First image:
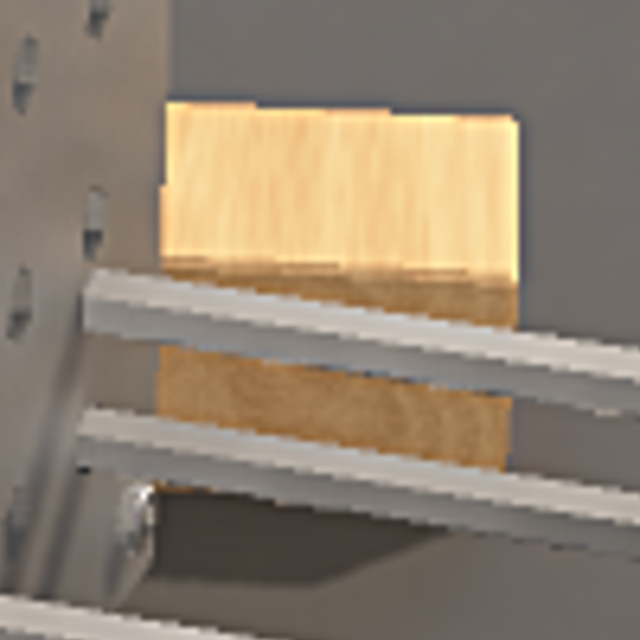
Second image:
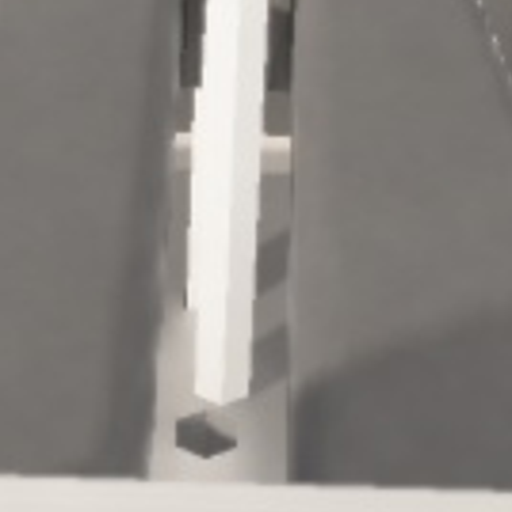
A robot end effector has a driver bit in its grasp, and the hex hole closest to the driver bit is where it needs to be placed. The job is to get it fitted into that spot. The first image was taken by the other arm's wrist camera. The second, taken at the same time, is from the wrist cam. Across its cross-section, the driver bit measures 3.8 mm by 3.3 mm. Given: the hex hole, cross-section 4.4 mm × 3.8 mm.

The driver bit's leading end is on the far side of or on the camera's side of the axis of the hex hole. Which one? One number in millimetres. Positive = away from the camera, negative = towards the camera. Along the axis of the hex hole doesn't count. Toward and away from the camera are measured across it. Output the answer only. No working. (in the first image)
0.8

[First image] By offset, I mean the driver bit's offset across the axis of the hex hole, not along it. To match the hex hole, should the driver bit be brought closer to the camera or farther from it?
Closer

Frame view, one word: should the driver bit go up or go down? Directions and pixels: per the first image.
up

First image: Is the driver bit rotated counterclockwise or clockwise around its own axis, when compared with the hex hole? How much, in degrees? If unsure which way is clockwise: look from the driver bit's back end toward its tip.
0.0 degrees
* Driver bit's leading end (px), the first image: [89, 300]
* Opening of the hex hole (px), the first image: [93, 225]
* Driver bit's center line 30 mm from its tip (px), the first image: [629, 382]
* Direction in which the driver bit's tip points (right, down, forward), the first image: [-0.94, -0.18, 0.28]
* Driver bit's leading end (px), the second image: [222, 387]
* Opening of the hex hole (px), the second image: [206, 433]
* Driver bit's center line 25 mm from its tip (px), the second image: [236, 59]
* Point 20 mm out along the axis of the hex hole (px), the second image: [217, 171]
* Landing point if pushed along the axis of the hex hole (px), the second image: [222, 388]
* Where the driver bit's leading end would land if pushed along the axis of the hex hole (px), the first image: [86, 300]

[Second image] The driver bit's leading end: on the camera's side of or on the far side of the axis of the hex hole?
Far side

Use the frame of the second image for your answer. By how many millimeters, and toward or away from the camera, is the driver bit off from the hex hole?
4.0 mm away from the camera.
